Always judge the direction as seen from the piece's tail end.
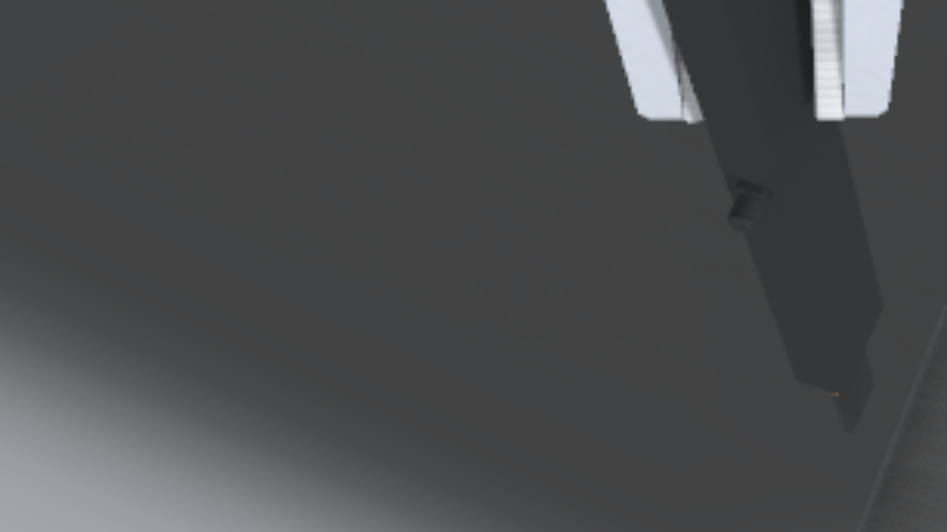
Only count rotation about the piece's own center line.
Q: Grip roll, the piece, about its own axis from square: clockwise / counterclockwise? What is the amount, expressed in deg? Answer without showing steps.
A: clockwise, 24°
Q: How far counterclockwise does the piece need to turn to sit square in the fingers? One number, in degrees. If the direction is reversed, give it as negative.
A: 24
